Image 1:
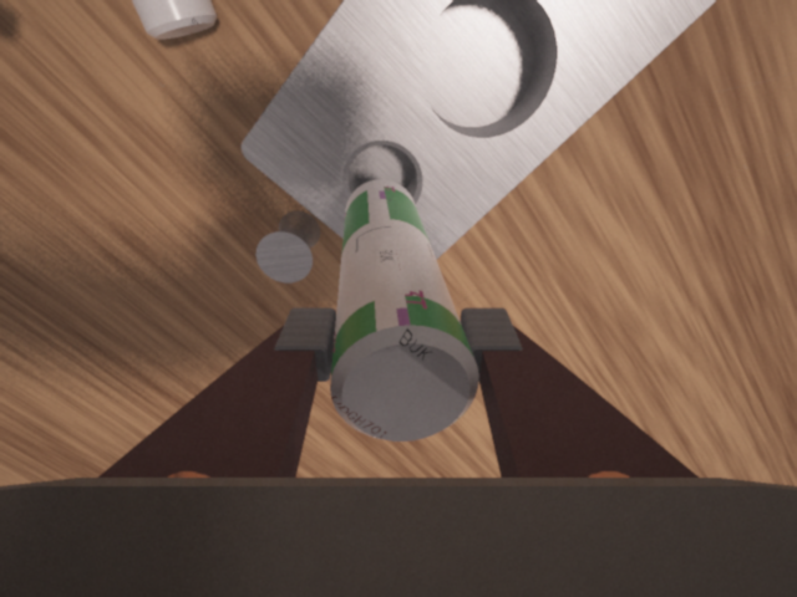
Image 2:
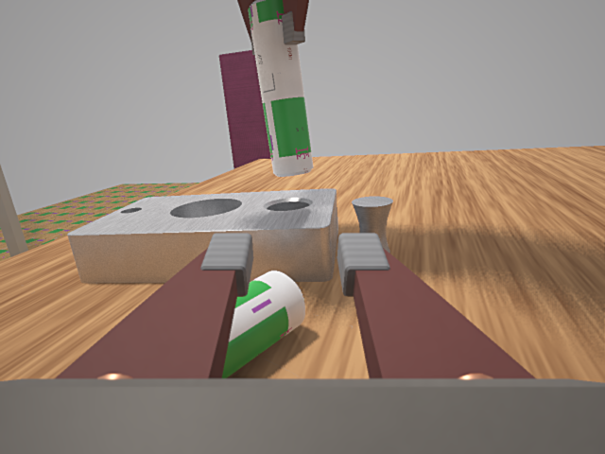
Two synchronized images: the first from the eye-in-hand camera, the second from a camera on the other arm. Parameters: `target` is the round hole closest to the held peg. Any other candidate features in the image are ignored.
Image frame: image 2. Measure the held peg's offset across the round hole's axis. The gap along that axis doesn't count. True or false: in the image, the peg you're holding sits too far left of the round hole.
False
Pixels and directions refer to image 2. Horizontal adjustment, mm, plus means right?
-5.3 mm
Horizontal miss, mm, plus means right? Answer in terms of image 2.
5.3 mm
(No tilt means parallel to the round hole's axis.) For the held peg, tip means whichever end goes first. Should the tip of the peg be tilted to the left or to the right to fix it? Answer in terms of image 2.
The tip should be tilted to the left.
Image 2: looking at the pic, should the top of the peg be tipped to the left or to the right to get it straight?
right
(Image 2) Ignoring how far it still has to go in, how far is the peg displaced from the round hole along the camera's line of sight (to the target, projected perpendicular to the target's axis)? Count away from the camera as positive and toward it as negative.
+3.2 mm
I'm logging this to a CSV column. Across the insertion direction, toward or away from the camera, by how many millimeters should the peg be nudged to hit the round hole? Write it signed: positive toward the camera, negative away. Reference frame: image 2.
3.2
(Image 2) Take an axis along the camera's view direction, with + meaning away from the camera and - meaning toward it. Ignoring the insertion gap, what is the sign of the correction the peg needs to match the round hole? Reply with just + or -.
-
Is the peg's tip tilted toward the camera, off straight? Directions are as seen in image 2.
Yes.
